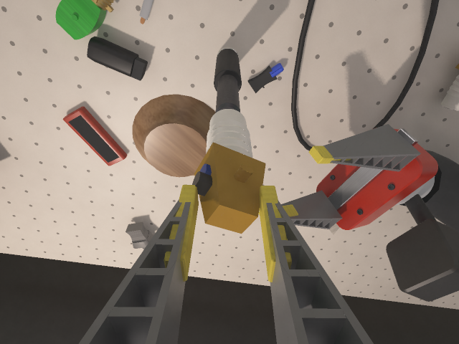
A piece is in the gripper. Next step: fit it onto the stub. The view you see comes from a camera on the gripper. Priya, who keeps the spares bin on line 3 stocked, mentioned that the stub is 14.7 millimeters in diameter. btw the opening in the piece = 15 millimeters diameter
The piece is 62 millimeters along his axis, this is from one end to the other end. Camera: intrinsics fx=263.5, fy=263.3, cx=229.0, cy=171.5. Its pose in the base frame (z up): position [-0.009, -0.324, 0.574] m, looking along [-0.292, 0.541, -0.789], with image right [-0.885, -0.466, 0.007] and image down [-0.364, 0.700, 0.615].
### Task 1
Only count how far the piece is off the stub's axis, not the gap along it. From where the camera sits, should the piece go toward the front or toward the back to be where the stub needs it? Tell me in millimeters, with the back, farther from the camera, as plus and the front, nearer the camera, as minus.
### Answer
+2 mm
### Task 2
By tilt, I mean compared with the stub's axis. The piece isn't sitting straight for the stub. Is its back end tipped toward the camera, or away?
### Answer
Away
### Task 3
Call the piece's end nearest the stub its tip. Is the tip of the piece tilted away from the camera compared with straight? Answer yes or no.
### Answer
no
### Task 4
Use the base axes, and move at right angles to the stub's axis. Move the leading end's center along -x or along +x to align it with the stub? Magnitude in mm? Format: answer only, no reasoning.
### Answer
1 mm -x
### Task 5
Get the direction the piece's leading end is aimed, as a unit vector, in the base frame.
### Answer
[0.06, -0.07, -1.00]
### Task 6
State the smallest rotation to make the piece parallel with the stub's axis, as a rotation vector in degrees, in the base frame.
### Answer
[4, 3, 0]
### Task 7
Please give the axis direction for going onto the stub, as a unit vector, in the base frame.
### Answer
[0.00, 0.00, -1.00]
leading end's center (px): [228, 124]
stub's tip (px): [227, 115]
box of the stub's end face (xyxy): [218, 106, 237, 124]
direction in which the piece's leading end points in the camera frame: [-0.02, -0.68, 0.73]
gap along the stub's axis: 15 mm
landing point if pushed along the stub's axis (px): [227, 112]
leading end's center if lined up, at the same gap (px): [228, 128]
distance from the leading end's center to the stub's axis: 2 mm
